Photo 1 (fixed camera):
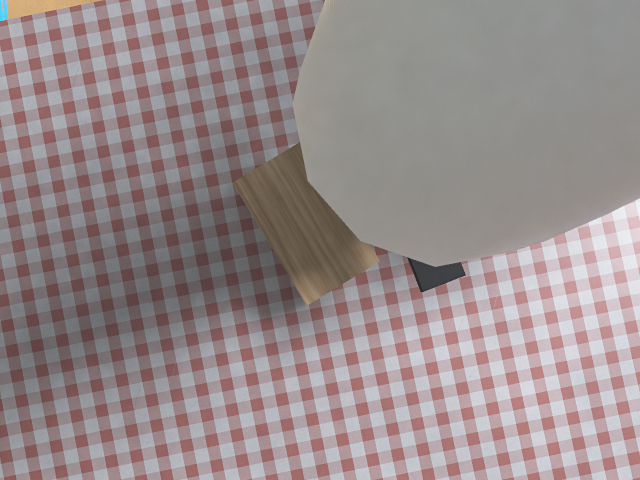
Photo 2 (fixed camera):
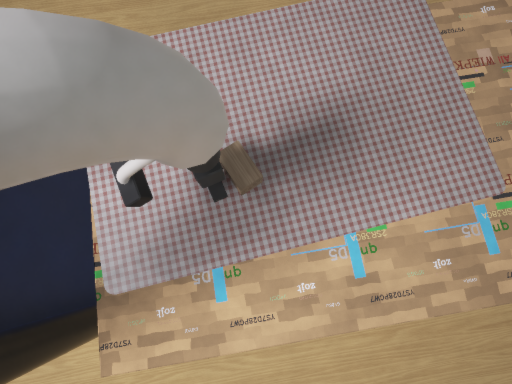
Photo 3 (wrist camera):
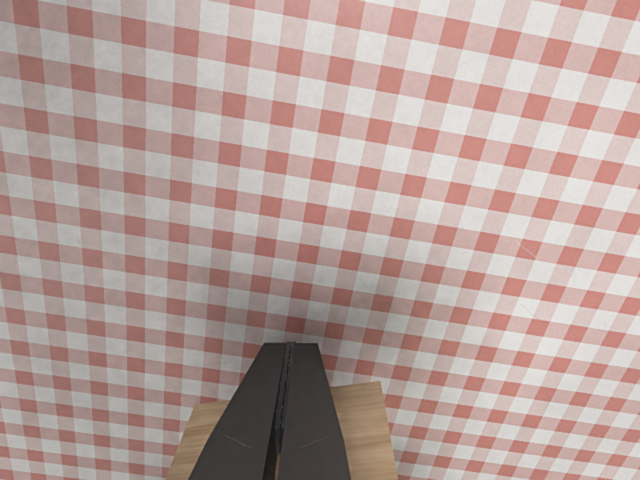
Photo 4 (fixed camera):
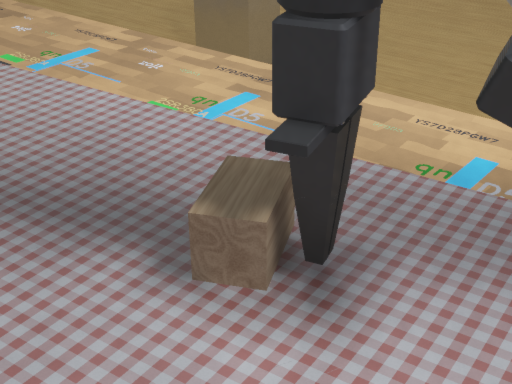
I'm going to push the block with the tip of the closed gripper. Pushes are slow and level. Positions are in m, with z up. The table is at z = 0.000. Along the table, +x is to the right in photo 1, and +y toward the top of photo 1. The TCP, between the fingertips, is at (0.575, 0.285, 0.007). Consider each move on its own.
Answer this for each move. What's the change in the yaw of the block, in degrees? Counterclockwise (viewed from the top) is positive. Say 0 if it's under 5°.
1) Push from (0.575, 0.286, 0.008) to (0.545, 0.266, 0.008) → -10
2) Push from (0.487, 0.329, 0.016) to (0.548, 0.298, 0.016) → -33
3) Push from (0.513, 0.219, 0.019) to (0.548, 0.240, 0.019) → 27
